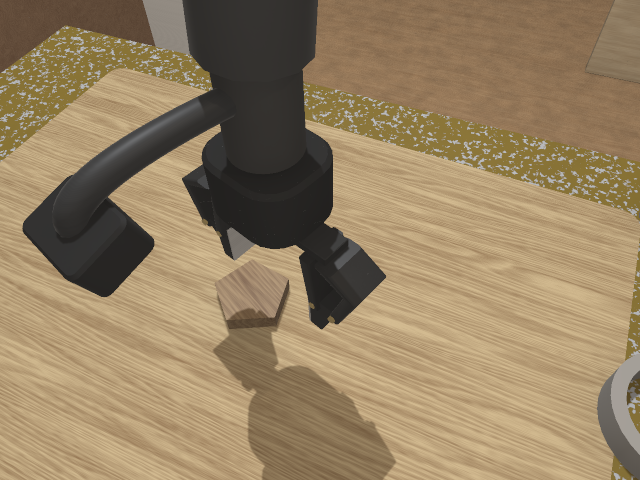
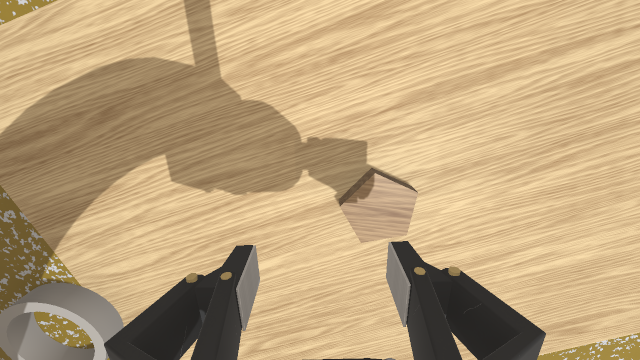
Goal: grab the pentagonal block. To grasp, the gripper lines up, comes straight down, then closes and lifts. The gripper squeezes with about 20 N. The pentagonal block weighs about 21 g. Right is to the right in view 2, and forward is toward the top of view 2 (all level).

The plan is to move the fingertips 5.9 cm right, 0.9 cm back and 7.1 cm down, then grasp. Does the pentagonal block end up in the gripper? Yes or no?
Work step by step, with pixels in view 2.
Open fingertips: (350, 216) and (436, 214)
Their height above the table: 0.9 cm
Way in: a finger hits the pentagonal block at (350, 224).
Answer: No
